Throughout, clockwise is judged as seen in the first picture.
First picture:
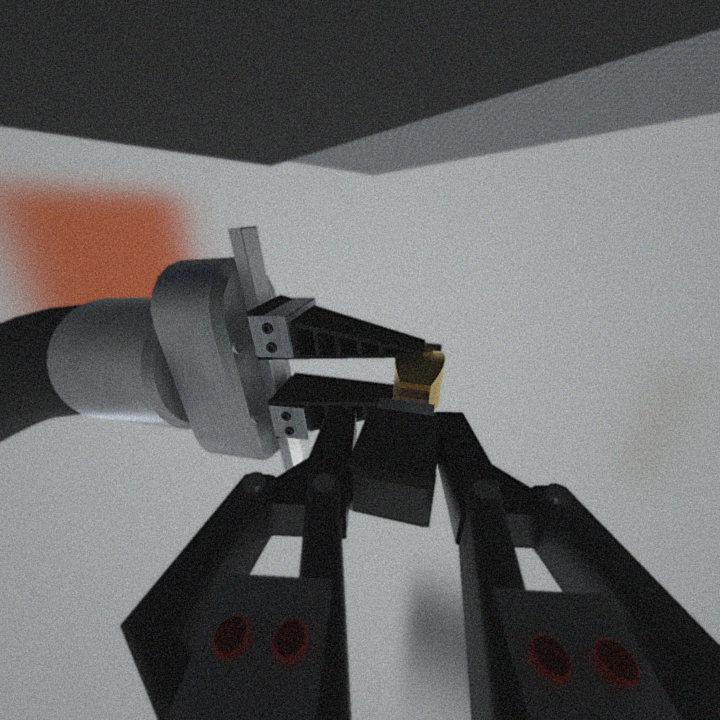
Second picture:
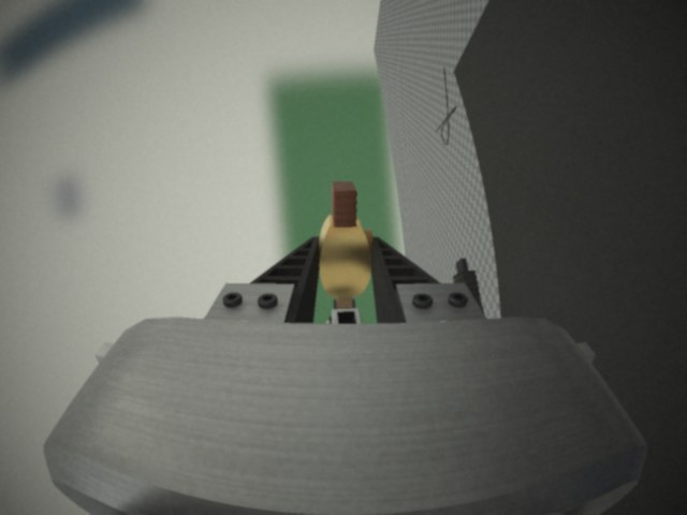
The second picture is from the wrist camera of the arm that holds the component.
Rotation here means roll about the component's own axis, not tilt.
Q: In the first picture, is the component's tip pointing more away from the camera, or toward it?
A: toward
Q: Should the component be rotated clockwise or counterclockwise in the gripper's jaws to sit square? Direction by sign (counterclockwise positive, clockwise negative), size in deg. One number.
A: +5
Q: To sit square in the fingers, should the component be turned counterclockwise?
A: yes
